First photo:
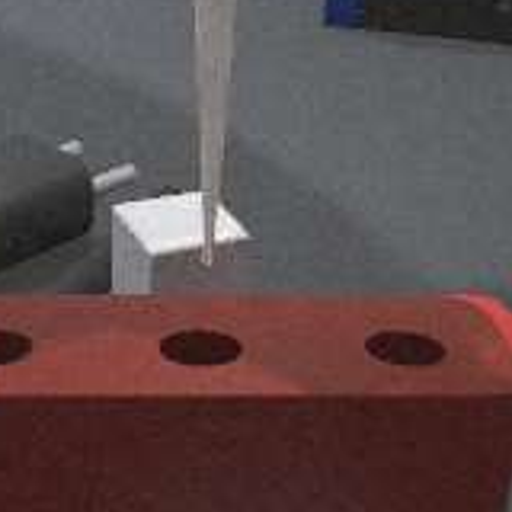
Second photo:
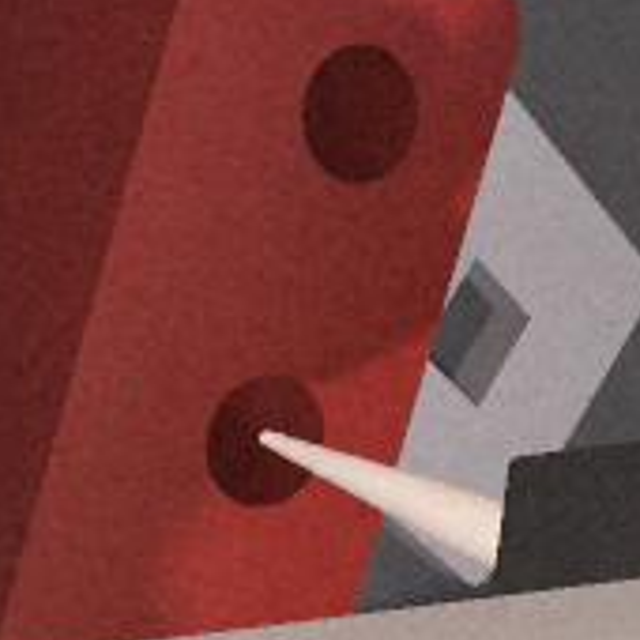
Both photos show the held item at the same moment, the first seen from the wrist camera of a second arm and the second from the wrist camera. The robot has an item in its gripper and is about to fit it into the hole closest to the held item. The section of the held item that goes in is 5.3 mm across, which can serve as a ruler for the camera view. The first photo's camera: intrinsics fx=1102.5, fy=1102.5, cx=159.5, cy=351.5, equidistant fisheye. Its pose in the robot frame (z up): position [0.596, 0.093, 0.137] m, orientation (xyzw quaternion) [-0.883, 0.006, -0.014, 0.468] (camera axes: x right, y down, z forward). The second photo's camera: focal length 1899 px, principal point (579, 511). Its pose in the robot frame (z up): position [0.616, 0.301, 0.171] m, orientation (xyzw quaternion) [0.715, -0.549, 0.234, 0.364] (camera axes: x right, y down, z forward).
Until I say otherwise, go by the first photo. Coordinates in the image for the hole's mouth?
(200, 347)
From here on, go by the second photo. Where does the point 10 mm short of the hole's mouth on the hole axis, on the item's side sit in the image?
(337, 470)
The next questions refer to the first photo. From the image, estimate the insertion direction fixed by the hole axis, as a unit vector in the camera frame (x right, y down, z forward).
[-0.01, 0.90, 0.43]
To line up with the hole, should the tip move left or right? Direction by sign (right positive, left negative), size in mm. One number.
-1
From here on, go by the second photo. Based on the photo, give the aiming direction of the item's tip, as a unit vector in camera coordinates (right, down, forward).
[-0.64, -0.25, 0.73]
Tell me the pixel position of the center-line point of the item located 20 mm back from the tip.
(429, 506)
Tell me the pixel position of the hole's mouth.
(266, 441)
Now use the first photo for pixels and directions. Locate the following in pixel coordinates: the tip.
(208, 263)
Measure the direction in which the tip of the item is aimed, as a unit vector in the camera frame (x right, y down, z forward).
[-0.01, 0.90, 0.43]
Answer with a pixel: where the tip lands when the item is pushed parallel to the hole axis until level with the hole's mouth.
(206, 328)
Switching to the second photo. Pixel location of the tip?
(266, 437)
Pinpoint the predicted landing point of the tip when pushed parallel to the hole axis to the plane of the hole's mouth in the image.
(205, 412)
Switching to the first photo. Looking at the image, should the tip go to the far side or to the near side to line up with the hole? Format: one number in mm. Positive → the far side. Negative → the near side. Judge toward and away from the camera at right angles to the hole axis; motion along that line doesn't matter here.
-6
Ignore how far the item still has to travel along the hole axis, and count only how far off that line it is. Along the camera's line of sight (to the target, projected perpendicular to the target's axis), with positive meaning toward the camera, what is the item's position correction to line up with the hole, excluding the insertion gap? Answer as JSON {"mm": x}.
{"mm": 6}
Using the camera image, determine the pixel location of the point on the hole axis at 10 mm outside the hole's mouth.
(203, 271)
